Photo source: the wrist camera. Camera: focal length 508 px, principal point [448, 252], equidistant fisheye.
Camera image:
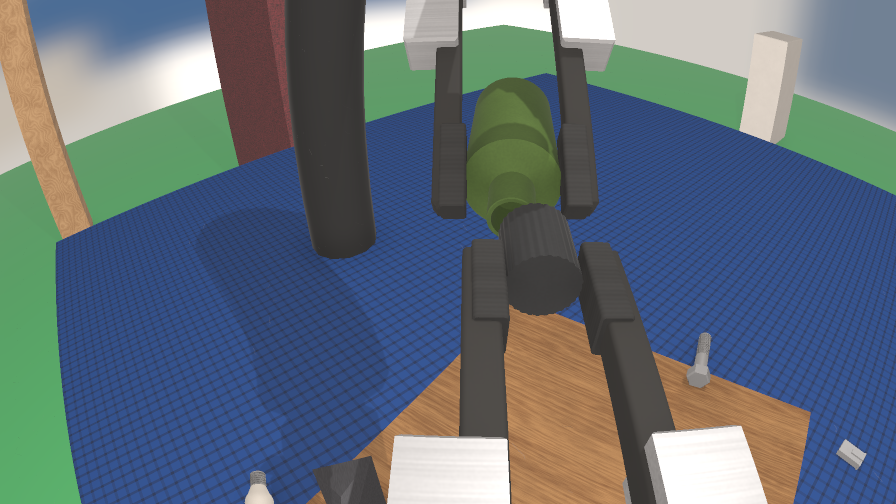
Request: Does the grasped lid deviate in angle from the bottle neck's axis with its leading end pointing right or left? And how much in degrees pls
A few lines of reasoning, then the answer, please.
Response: Leading end at [533, 232]
20 mm back along its center line: [541, 277]
If it were straight, that would be at [535, 277]
The difference has a component of 6.4 px right
At about 3.83 px/mm, that's 6.4 / 3.83 = 1.7 mm
Its tail end leans asin(1.7 / 20) = 5° that way, so its leading end points left
Final answer: Left, 5 degrees
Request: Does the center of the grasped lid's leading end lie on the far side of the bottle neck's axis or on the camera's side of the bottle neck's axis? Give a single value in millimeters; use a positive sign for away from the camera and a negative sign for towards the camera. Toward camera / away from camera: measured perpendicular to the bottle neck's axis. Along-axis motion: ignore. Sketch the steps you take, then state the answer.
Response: Leading end at [533, 232], bottle neck at [511, 219]
Gap along the axis ≈ 2.9 mm
Pushed straight on, it lands at [533, 227]
Its miss has a component of 7.9 px away from the camera
Scale that way ≈ 2.83 px/mm
Offset = 7.9 / 2.83 = 2.8 mm
Final answer: 2.8
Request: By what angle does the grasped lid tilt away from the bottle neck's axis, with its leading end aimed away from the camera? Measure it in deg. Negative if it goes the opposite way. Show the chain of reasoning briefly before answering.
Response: Leading end at [533, 232]
20 mm back along its center line: [541, 277]
If it were straight, that would be at [535, 277]
The difference has a component of 1.2 px away from the camera
At about 2.96 px/mm, that's 1.2 / 2.96 = 0.4 mm
Its tail end leans asin(0.4 / 20) = 1° that way, so its leading end points towards the camera
Final answer: -1
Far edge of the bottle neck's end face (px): [512, 240]
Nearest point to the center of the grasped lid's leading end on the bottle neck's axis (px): [511, 225]
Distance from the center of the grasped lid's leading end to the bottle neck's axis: 7.1 mm
